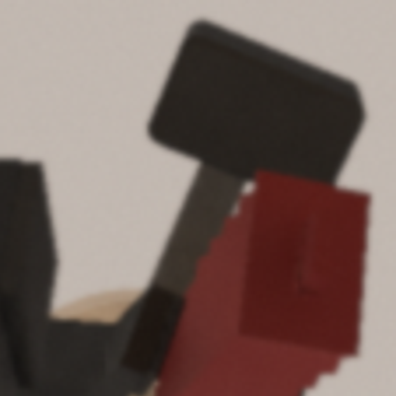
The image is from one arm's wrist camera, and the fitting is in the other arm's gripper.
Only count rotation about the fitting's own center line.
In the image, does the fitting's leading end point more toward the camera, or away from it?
toward

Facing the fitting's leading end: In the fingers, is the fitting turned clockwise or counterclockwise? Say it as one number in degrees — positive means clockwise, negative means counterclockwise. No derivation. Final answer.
-11.4

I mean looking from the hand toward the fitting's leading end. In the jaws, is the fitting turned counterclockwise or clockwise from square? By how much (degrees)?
clockwise, 11.4°
